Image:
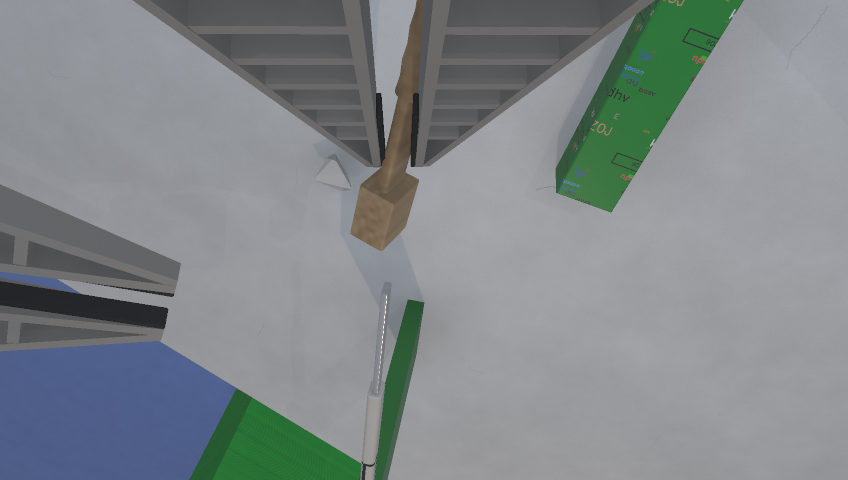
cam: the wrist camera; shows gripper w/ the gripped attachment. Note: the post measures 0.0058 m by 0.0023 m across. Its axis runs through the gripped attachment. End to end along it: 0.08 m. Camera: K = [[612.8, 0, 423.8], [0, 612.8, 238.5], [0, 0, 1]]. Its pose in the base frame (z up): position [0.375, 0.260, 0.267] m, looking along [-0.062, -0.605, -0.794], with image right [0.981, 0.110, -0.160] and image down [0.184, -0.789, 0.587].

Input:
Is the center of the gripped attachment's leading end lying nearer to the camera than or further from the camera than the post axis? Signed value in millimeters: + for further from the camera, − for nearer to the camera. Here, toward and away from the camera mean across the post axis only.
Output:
-3.2
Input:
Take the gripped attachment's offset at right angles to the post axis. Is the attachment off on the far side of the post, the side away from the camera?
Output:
No
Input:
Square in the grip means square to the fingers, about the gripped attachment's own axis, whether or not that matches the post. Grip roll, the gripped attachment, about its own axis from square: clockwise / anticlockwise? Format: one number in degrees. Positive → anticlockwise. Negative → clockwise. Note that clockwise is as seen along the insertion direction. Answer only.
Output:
-31
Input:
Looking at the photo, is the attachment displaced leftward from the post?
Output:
Yes
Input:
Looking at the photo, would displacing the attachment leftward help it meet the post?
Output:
No
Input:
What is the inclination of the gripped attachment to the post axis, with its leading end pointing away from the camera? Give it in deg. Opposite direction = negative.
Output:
5
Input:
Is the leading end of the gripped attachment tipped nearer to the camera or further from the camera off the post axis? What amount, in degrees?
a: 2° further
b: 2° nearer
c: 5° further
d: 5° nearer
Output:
c
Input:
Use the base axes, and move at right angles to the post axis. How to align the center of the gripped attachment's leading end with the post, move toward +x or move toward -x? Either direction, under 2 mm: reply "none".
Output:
+x
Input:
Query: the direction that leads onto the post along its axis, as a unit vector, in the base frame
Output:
[0.00, -1.00, 0.00]
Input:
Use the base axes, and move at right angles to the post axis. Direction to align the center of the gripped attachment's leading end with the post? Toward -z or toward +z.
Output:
-z
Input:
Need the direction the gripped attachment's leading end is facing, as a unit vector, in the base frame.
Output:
[-0.14, -0.99, -0.06]
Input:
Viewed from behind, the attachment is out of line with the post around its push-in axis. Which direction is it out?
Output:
Clockwise
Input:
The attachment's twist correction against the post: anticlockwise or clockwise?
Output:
The twist correction is anticlockwise.
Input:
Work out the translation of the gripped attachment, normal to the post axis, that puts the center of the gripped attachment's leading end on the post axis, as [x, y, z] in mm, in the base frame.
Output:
[3.3, 0.0, -3.8]
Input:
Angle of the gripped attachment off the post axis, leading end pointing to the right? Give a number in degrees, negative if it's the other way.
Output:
-7
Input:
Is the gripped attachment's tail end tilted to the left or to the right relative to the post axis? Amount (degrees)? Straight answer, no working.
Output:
Right, 7°
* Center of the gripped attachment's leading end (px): (378, 230)
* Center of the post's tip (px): (386, 287)
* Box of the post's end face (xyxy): [380, 281, 391, 294]
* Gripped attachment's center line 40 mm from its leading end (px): (409, 108)
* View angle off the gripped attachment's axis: 49°
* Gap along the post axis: 24.3 mm
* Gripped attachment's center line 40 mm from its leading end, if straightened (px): (389, 98)
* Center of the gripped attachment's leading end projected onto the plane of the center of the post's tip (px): (373, 293)
